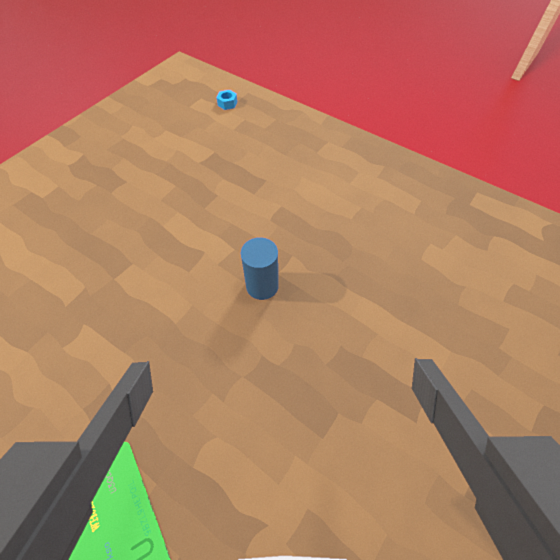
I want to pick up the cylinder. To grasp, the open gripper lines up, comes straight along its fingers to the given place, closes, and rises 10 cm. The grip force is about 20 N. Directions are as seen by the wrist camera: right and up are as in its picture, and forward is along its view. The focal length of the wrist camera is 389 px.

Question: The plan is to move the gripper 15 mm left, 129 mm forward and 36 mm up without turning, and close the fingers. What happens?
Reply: It slips out as the fingers close.

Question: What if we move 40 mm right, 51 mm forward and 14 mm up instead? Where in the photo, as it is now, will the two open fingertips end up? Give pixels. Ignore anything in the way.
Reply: (266, 322) and (458, 319)

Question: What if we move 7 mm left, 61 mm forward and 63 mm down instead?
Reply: (177, 468) and (359, 466)
